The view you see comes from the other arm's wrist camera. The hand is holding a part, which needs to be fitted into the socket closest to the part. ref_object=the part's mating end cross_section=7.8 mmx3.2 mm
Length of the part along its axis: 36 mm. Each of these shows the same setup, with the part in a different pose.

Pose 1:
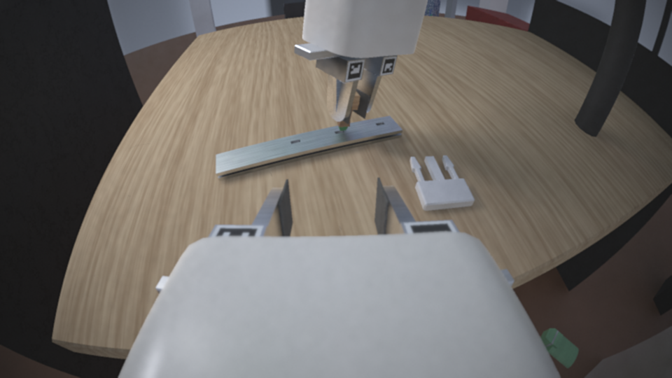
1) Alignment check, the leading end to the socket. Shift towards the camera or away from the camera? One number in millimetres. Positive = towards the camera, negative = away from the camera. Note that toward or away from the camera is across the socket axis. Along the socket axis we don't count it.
1
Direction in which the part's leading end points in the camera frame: [-0.13, 0.70, 0.70]

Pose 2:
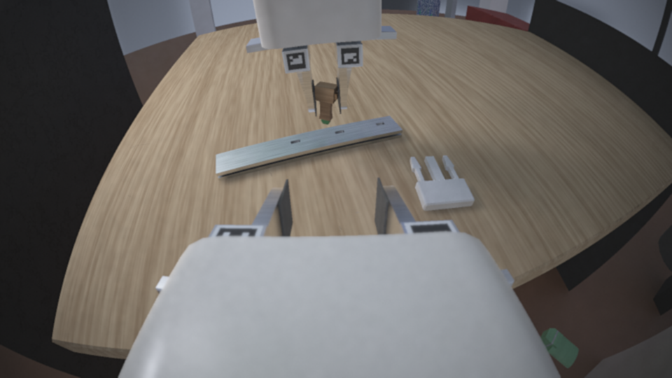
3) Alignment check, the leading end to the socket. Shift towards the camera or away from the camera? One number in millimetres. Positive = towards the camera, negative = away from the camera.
-3
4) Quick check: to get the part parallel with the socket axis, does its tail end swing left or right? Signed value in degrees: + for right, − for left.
-3
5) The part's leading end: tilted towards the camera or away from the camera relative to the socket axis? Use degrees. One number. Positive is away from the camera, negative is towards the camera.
-1
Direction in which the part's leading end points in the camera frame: [-0.04, 0.69, 0.72]

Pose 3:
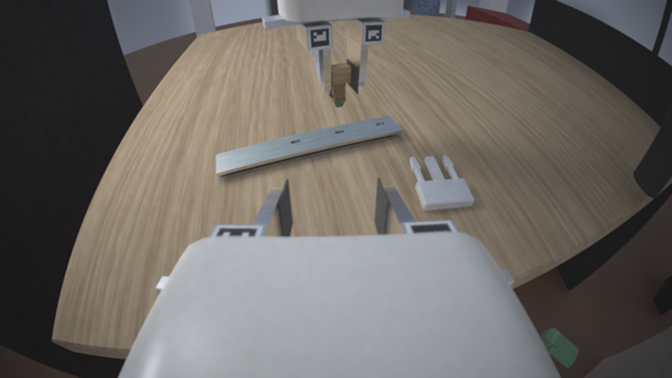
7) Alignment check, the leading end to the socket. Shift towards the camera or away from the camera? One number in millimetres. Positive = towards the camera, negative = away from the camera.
0
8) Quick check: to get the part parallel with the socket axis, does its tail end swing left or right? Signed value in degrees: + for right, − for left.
0
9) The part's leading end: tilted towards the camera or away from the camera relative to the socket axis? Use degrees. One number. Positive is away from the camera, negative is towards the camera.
0
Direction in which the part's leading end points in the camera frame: [0.02, 0.68, 0.73]

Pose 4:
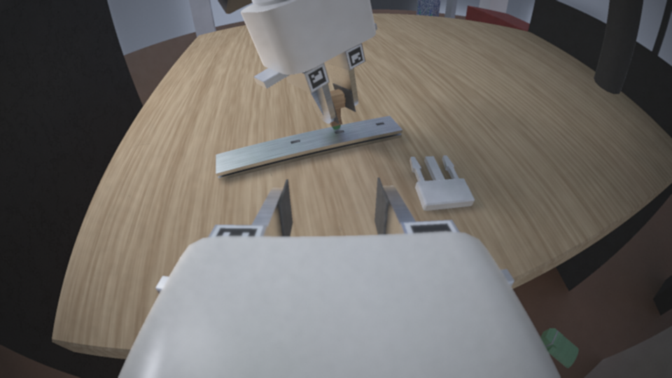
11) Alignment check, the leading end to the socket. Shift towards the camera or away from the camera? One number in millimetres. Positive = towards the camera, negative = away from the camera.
4
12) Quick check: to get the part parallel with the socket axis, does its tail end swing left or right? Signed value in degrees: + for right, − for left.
4
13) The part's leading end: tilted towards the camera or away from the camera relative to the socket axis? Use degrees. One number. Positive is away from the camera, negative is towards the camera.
1
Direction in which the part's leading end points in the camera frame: [0.08, 0.66, 0.74]

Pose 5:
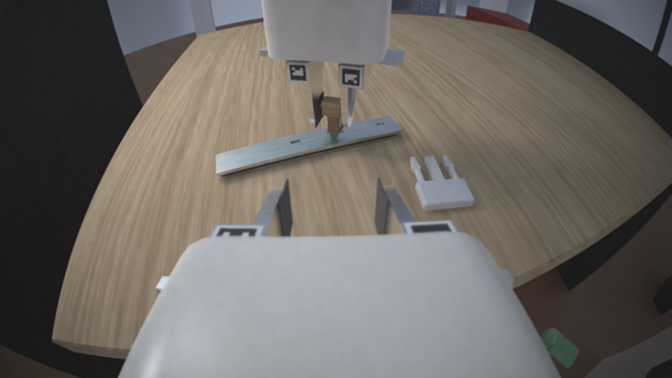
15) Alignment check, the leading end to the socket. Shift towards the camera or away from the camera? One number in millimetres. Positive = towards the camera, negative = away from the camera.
-7
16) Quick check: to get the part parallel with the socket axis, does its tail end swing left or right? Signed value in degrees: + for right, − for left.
0
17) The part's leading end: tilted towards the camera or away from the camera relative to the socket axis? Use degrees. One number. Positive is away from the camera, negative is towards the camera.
0
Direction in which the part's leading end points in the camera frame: [0.02, 0.68, 0.73]

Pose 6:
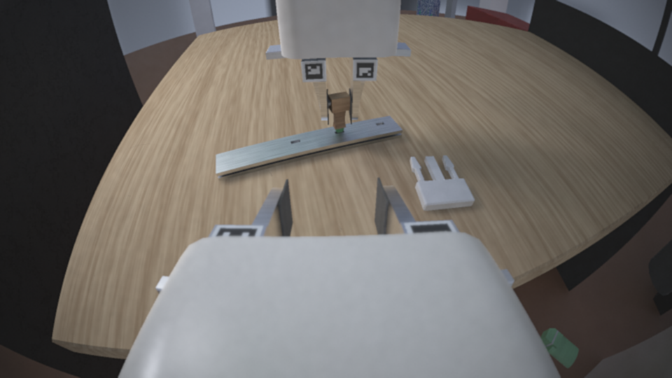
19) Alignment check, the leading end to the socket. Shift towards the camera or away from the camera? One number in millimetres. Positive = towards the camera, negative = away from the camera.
0
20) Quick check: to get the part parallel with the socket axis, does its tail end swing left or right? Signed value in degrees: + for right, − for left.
0
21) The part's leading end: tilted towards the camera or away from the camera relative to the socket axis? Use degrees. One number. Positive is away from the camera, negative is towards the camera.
0
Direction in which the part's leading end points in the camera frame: [0.02, 0.68, 0.73]

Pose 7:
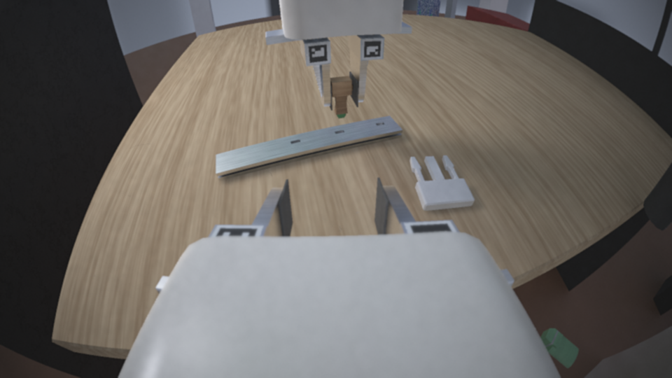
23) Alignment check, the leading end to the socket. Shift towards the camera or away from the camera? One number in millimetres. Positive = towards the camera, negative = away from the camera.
1
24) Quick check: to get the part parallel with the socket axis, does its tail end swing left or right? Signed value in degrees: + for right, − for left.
1
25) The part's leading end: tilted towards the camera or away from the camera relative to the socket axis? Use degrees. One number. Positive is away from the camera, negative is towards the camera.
0
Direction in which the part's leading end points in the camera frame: [0.03, 0.68, 0.74]

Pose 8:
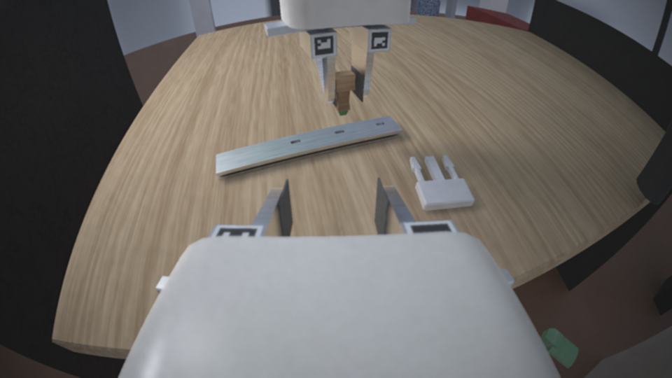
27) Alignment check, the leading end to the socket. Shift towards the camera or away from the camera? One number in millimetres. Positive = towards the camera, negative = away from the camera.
-8
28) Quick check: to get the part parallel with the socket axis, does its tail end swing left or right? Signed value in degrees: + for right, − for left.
0
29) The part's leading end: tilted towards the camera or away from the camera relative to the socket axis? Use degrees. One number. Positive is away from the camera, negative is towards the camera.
-2
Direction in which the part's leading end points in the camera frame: [0.01, 0.70, 0.71]
